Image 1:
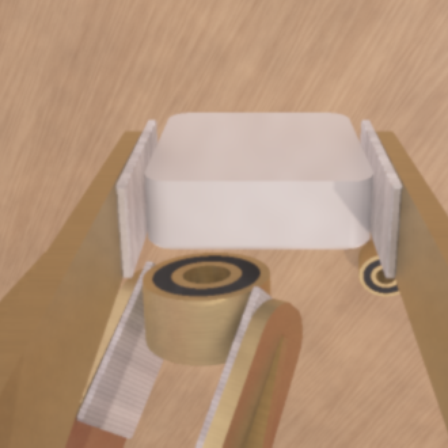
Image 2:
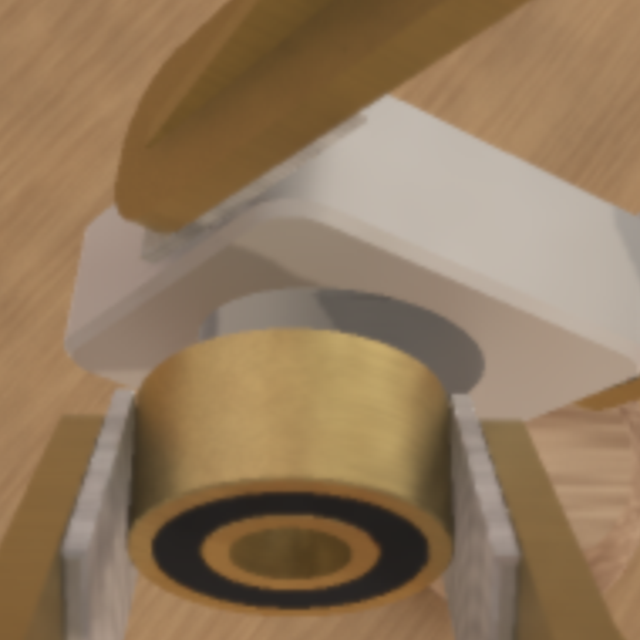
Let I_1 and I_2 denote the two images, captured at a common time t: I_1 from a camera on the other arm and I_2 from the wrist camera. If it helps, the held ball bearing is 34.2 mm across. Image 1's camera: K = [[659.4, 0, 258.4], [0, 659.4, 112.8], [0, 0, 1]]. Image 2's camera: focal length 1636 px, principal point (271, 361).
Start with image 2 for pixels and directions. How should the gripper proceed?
Swing the held ball bearing's back end 5.9° left and 6.5° to the far side, pivoting on its leading end. Shift the held ball bearing 4.8 mm right and 16.0 mm to the far side. Then guide it straight in.

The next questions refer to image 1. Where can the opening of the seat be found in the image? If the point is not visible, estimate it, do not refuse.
(253, 205)

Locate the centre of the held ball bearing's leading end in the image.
(206, 274)

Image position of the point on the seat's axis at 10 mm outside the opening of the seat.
(253, 237)

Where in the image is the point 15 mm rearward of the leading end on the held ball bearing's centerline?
(208, 327)

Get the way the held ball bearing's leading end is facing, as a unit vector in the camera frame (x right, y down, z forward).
[-0.03, -0.99, -0.14]

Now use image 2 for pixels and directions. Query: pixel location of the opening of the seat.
(340, 356)

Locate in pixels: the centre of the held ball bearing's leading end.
(291, 412)

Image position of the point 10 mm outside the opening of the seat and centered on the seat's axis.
(331, 431)

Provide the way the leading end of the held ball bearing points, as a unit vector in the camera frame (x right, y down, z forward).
[0.02, -0.85, 0.52]

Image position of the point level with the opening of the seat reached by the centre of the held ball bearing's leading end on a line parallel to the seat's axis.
(307, 291)

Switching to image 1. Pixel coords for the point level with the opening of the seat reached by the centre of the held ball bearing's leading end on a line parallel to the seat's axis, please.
(205, 223)

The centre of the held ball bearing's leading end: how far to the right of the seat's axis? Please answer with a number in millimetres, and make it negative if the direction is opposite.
-13.0

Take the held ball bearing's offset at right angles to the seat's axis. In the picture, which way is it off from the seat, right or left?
left

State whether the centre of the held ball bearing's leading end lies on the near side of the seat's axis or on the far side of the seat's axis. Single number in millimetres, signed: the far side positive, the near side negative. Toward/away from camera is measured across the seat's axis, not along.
-10.6

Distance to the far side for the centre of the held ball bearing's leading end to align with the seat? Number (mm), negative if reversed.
10.6
